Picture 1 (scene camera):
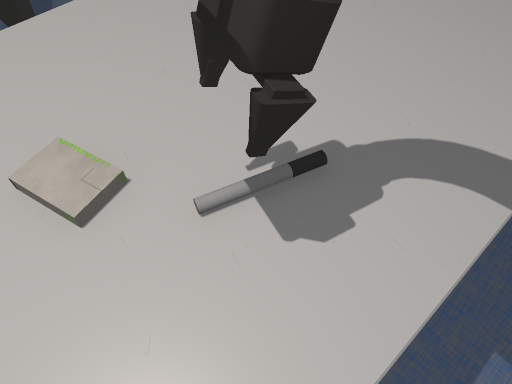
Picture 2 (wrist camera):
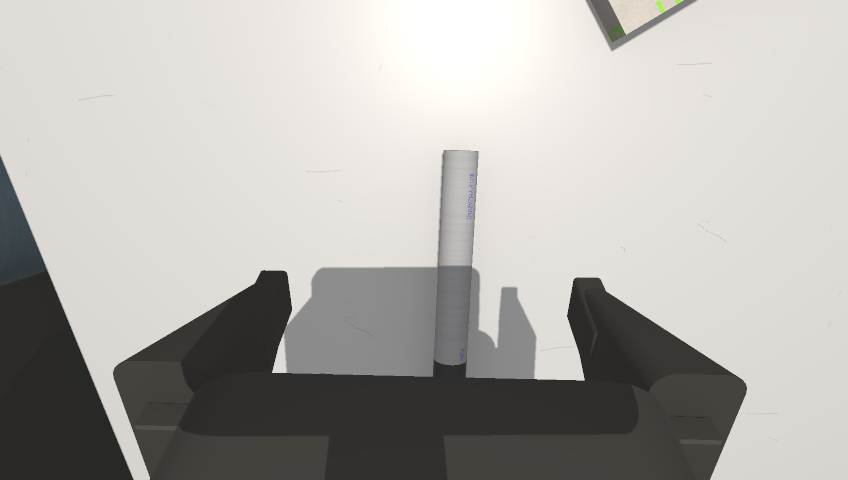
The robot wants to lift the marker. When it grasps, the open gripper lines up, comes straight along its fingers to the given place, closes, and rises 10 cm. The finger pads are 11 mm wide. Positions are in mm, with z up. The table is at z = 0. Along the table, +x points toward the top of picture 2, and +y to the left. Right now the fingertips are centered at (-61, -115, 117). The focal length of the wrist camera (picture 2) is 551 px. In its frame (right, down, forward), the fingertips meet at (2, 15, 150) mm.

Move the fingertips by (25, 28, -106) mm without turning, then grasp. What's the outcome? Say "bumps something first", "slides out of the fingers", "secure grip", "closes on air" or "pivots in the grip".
bumps something first
